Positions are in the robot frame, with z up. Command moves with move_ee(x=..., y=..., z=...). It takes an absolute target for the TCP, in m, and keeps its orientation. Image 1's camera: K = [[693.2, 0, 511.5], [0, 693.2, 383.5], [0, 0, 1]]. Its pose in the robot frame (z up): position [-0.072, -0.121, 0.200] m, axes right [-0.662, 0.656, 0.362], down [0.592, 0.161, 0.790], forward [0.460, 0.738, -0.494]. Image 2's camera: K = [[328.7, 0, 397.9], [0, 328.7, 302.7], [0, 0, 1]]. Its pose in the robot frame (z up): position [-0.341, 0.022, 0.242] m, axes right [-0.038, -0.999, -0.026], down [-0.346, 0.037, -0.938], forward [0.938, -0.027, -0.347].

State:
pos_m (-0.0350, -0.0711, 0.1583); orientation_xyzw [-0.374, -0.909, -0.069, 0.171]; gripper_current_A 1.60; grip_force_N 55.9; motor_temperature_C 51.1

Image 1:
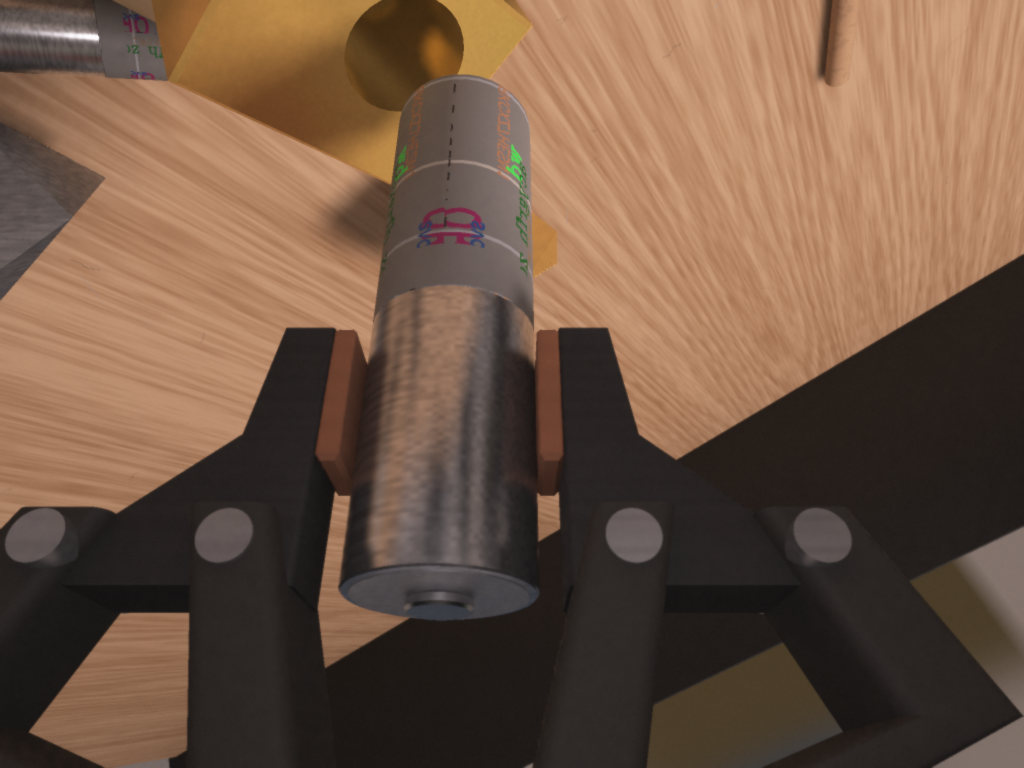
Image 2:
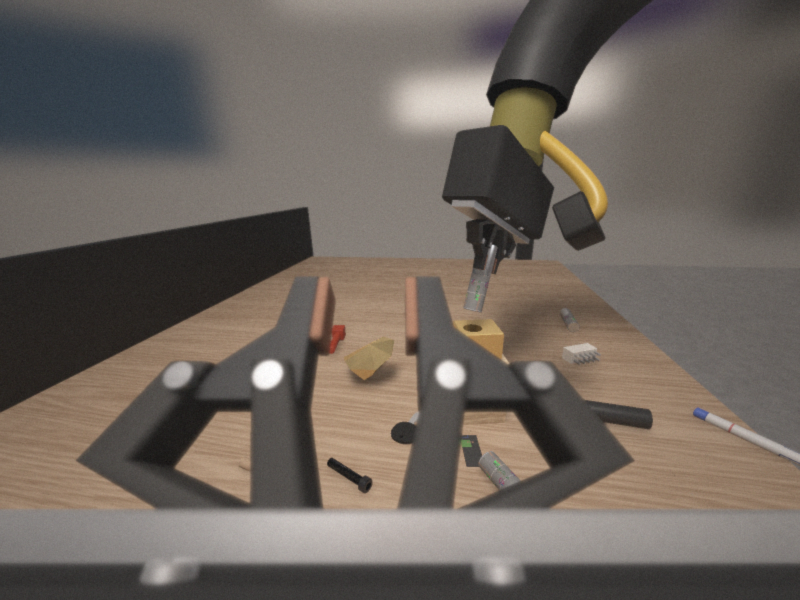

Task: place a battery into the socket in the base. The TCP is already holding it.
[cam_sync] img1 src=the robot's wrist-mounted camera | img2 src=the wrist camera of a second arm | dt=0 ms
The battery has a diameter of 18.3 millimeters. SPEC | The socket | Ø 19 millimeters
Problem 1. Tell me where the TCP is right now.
(-0.0350, -0.0711, 0.1583)
